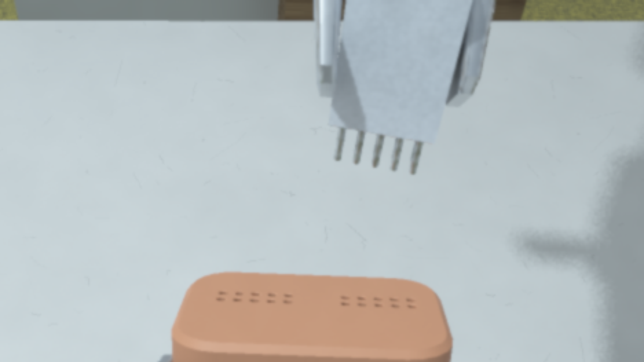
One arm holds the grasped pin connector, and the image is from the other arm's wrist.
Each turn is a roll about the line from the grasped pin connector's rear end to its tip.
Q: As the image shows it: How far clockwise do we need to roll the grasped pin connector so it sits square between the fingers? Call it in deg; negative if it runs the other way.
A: -6
